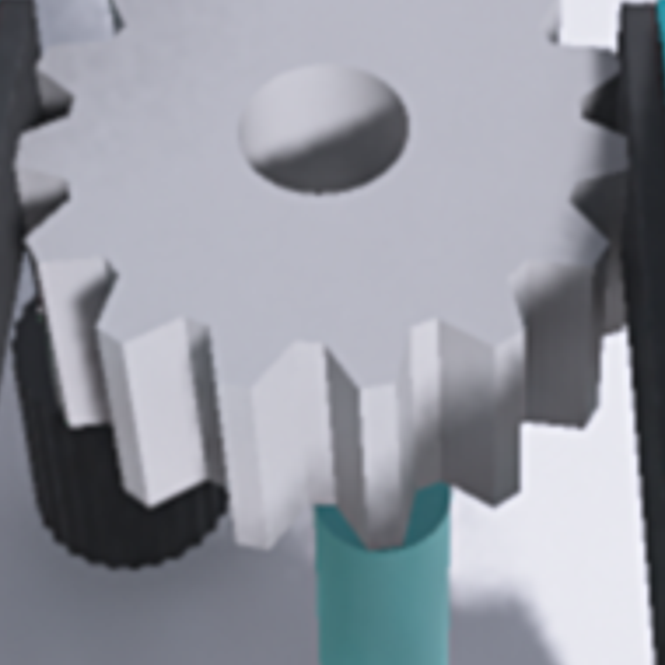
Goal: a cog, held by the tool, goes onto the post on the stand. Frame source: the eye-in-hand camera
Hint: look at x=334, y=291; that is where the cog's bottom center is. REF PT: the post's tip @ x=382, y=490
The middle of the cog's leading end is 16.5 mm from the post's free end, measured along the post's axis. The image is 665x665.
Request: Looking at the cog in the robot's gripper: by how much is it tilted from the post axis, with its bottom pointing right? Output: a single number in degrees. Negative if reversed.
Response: 1

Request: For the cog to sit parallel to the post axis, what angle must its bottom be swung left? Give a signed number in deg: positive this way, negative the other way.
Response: 1

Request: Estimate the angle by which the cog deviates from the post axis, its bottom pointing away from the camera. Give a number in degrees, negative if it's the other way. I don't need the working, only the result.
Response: 1

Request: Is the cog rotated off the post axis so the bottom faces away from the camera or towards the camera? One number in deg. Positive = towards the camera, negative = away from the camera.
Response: -1

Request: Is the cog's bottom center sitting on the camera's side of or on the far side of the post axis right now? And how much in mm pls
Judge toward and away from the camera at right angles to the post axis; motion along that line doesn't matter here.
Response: camera's side, 0.1 mm

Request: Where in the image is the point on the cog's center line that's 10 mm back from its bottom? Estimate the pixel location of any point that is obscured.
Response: x=325, y=153

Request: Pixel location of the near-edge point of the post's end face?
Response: x=384, y=552

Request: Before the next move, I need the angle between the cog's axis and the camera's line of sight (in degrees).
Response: 38 degrees

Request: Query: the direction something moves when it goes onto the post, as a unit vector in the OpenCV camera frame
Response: [0.00, 0.78, 0.63]

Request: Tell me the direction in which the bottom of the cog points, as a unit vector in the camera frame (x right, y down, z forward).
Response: [0.02, 0.76, 0.64]

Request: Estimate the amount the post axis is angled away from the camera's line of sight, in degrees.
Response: 34 degrees

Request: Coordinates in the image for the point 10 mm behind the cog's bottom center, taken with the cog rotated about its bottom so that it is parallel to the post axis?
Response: x=331, y=150

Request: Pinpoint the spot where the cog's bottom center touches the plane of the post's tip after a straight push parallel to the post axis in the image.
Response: x=340, y=492

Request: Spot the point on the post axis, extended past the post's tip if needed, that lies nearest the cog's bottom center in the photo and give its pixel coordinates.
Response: x=381, y=289
